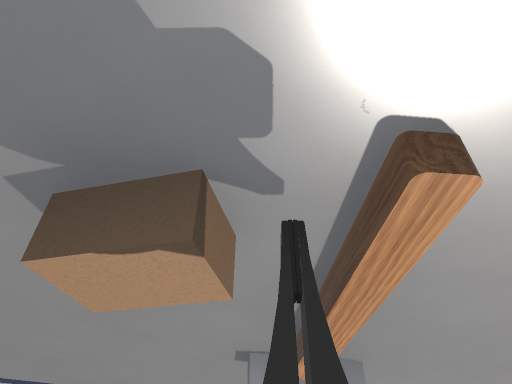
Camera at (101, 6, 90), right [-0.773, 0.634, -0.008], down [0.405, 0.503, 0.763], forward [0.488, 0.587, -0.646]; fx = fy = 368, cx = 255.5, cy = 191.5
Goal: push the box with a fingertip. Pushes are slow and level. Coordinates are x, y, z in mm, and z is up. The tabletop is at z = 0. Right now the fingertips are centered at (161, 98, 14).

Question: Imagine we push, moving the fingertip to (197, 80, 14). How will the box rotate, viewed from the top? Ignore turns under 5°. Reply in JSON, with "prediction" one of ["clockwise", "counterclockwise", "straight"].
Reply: {"prediction": "straight"}

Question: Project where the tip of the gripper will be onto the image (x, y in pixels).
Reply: (187, 238)

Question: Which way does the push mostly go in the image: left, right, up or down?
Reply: left

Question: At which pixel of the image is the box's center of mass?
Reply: (143, 247)

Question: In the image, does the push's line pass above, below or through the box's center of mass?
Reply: Through it

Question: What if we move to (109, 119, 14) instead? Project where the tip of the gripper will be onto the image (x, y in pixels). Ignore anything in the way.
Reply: (461, 197)

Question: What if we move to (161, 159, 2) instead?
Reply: (363, 262)

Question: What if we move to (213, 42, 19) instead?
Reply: (64, 220)

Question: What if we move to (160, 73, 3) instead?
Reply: (247, 165)

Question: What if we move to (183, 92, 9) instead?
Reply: (234, 230)

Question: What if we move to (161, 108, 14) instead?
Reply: (307, 237)

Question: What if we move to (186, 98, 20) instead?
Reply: (239, 262)
